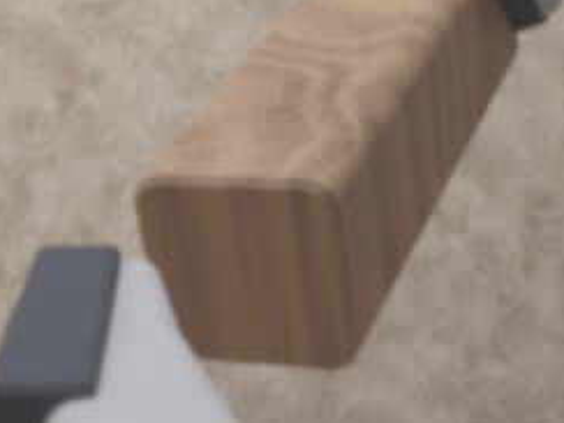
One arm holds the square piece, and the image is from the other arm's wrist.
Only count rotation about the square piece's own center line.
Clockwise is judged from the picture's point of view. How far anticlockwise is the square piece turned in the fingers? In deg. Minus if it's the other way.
-19.4
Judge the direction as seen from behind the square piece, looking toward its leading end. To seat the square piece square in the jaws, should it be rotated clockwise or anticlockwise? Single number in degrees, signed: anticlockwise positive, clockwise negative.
-19.4
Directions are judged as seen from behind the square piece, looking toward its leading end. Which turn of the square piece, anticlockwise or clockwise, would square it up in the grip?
Clockwise
